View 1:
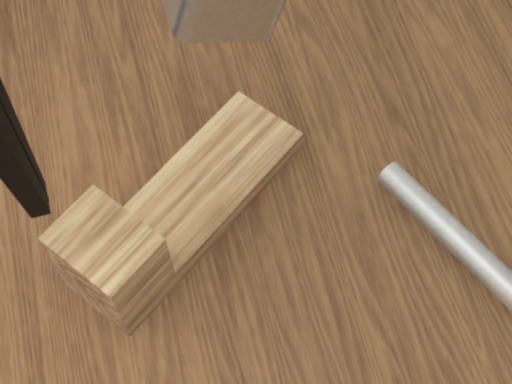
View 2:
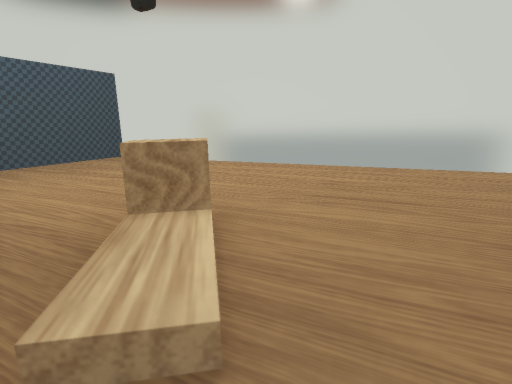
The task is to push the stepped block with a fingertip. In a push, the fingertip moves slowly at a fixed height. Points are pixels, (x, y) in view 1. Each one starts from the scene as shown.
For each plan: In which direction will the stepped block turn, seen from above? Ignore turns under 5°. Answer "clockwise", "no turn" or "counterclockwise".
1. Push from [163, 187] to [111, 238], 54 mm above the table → no turn
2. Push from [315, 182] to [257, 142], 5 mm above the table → counterclockwise
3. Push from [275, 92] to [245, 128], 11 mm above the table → no turn
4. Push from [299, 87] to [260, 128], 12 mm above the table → no turn
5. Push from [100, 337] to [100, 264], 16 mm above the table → clockwise
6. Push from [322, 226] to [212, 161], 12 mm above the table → counterclockwise
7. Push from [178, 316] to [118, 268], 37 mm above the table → clockwise
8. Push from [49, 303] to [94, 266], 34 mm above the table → no turn
